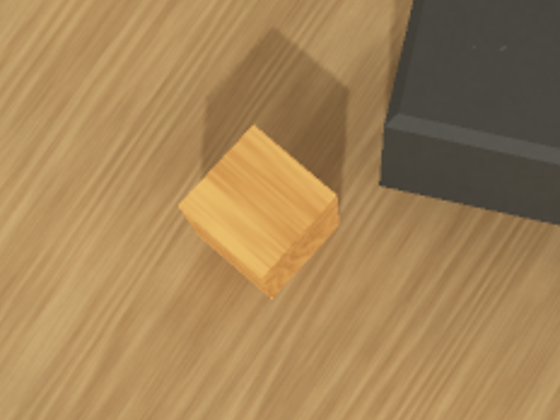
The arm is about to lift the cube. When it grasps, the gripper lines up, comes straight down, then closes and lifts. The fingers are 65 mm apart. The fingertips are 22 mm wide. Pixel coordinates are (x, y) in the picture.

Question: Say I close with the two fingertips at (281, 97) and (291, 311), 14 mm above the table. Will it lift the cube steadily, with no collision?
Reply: Yes
